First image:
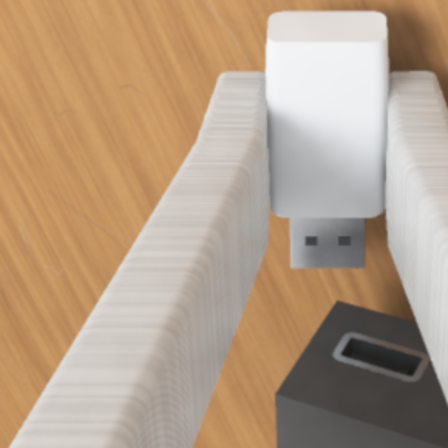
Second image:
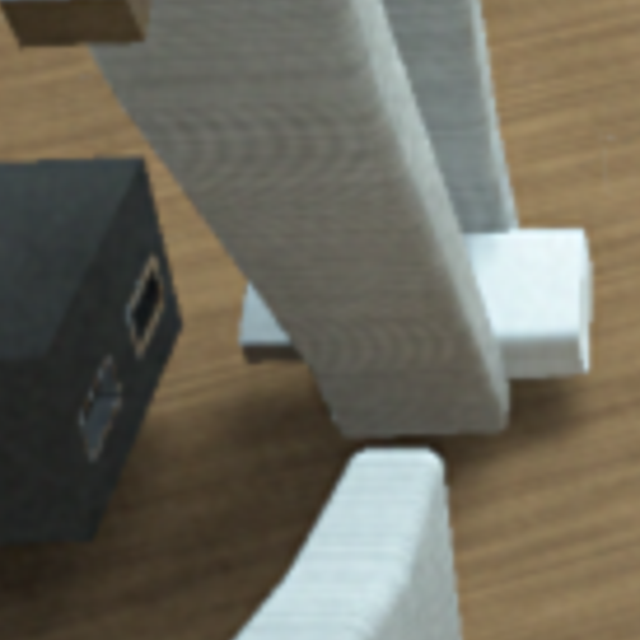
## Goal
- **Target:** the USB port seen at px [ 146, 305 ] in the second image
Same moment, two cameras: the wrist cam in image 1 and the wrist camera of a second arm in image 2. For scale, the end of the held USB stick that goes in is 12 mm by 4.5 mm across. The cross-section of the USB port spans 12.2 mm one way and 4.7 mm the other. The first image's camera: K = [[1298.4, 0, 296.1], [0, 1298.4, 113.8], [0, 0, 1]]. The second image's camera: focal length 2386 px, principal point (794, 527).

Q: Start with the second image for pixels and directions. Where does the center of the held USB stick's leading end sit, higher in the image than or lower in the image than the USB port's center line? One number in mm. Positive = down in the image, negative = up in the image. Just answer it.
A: 1.7
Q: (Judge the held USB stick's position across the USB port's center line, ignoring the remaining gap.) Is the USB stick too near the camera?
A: No
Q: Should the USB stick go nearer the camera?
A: Yes
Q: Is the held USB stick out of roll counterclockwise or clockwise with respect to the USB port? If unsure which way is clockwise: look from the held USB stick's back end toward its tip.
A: Counterclockwise
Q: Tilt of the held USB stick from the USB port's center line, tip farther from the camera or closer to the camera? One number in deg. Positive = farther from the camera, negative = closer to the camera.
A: 0.0
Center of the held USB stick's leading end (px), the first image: (327, 260)
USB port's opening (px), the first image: (381, 356)
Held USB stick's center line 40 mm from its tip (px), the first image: (327, 45)
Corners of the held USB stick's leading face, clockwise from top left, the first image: (291, 252), (364, 252), (365, 269), (290, 269)
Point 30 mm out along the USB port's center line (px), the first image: (385, 200)
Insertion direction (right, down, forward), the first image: [0.02, 0.85, 0.53]
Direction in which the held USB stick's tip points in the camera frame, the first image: [0.02, 0.85, 0.53]
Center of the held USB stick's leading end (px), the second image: (247, 315)
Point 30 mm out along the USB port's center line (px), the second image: (394, 296)
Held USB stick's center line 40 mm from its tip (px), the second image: (561, 303)
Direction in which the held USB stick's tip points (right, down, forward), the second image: [-1.00, 0.04, 0.04]
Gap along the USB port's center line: 7.9 mm
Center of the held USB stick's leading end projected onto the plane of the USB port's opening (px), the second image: (185, 318)
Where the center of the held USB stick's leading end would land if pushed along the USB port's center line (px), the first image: (327, 298)
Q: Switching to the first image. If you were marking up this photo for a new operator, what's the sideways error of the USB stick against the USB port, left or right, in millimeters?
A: Left, 8.7 mm
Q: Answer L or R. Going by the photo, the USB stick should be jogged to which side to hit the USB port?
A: R
